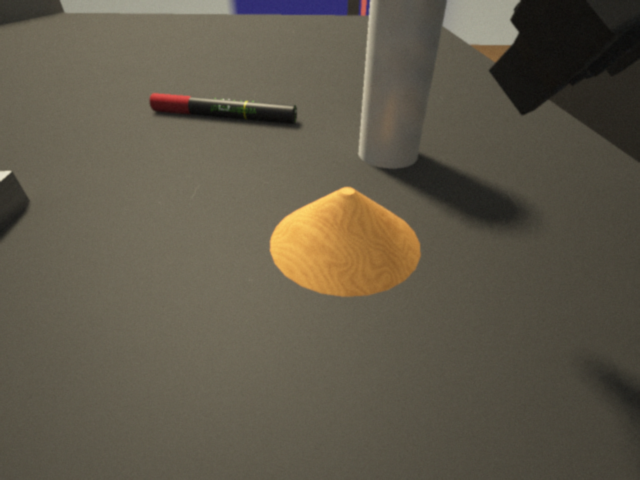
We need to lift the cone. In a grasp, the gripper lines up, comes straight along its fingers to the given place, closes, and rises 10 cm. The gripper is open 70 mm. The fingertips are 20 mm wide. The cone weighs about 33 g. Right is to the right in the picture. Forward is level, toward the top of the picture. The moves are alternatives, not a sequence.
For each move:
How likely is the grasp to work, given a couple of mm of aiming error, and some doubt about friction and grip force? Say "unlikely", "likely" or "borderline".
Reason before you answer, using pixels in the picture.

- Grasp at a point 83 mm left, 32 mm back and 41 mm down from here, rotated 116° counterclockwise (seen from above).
Open fingertips: (279, 184) and (444, 225)
Their height above the table: 41 mm
Way in: clear.
Between the pads: nothing. They close 13 mm to the side of it.
Answer: unlikely

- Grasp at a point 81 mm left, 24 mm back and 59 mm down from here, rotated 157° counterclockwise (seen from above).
Open fingertips: (278, 239) and (424, 214)
Their height above the table: 24 mm
Way in: clear.
The fingers overlap it by 16 mm from their tips.
They meet a corner or a slope.
That's too steep for friction to hold.
Answer: unlikely
